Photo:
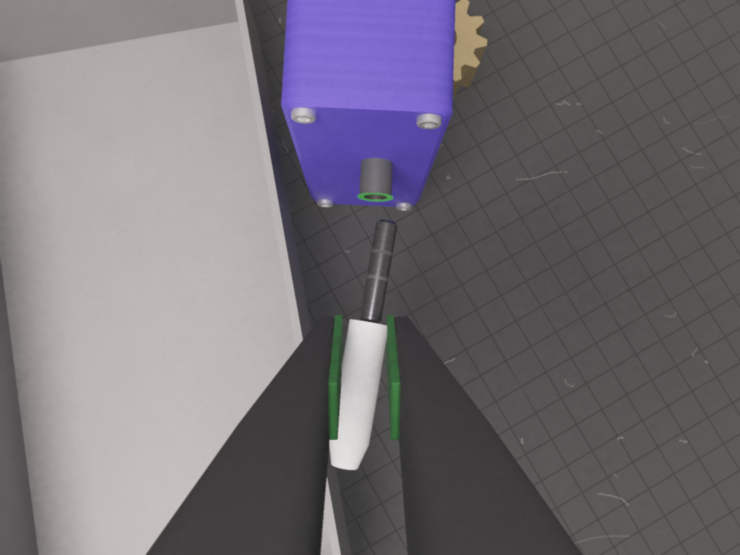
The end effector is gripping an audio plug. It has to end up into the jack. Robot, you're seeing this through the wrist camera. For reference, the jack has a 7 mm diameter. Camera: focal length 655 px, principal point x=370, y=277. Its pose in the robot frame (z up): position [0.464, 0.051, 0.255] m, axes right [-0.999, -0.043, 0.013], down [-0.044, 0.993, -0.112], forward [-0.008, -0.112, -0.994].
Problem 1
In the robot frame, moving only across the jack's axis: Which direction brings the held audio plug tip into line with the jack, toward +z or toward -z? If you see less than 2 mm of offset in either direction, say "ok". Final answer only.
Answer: -z
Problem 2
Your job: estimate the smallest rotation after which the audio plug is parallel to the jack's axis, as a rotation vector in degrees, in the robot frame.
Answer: [1, 0, 7]
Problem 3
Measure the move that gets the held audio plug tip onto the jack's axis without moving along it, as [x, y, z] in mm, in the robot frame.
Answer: [3.7, 0.0, -3.0]
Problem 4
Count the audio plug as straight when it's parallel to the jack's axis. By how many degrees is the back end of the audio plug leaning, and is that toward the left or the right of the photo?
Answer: 7°, toward the left.
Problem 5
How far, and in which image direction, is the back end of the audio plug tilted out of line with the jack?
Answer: 7° to the left
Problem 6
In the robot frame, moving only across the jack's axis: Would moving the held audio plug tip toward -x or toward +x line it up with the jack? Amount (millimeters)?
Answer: 3.7 mm +x
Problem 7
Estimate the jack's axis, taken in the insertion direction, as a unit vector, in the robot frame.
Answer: [0.00, -1.00, 0.00]
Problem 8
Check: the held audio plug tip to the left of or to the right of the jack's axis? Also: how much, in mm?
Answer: 3.8 mm right
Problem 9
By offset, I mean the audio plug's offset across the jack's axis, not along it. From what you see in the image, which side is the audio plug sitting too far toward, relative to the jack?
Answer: The right
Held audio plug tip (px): x=387, y=221
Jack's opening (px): x=375, y=197
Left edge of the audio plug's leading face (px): x=379, y=219
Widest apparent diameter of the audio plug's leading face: 15 px
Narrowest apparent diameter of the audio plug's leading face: 3 px
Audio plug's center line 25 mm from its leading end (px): x=372, y=305
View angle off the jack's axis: 77°
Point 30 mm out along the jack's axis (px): x=371, y=297
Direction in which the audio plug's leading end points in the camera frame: [0.17, -0.98, 0.10]
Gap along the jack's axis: 7.7 mm
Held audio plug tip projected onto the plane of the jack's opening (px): x=388, y=195
